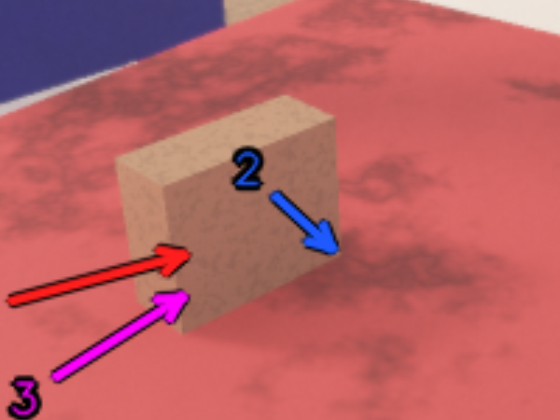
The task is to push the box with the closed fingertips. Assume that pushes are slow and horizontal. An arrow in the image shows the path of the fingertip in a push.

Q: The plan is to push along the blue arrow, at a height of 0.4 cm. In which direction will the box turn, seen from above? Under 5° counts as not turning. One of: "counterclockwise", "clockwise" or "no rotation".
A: clockwise
